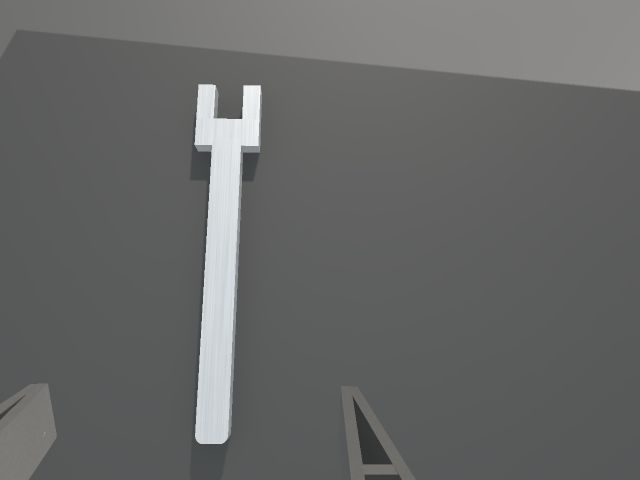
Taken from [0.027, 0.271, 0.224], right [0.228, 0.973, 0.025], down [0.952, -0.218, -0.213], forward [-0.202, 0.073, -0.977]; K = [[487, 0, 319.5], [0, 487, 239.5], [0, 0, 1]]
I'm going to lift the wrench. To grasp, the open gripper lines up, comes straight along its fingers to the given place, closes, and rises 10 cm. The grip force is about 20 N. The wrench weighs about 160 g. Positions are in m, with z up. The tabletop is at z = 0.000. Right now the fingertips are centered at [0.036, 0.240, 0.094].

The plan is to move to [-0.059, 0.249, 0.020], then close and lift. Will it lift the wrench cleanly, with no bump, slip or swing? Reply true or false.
false

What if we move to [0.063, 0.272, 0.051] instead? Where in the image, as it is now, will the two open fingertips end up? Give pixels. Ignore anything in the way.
[226, 453] and [442, 453]

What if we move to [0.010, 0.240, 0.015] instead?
[141, 322] and [312, 324]

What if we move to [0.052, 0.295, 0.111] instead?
[276, 432] and [600, 433]

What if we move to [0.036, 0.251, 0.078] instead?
[118, 394] and [371, 396]
